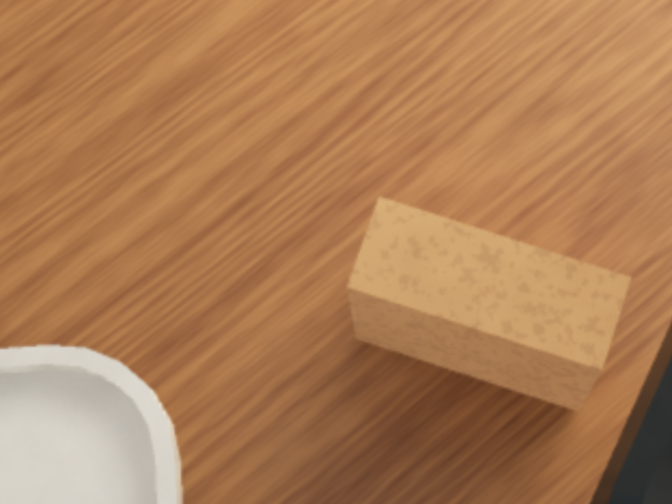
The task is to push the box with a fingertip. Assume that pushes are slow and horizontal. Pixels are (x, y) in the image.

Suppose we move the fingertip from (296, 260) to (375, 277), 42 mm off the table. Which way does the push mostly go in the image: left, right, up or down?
right

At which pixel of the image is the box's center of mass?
(484, 310)

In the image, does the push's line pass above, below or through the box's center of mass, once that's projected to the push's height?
Through it

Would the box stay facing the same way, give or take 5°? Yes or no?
Yes
